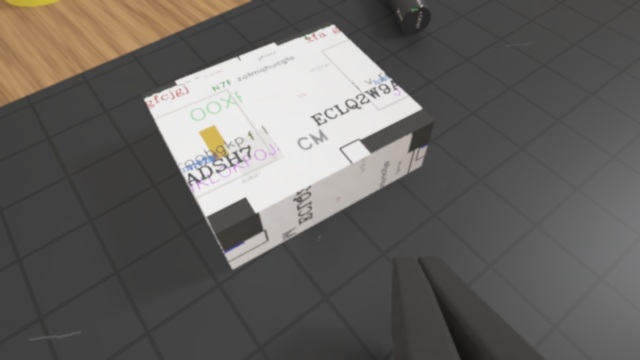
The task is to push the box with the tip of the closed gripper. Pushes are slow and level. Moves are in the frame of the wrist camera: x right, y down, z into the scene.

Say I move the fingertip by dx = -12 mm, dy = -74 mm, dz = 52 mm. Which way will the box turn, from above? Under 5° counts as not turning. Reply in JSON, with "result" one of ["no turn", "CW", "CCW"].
{"result": "CCW"}

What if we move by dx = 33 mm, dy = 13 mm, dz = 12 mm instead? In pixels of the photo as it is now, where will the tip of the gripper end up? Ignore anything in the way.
(509, 321)

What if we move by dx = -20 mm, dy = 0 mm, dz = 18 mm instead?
(344, 277)

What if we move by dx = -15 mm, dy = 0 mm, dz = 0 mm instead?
(366, 291)

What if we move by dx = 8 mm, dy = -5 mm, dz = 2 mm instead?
(441, 274)

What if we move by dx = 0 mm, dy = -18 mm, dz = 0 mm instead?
(415, 229)
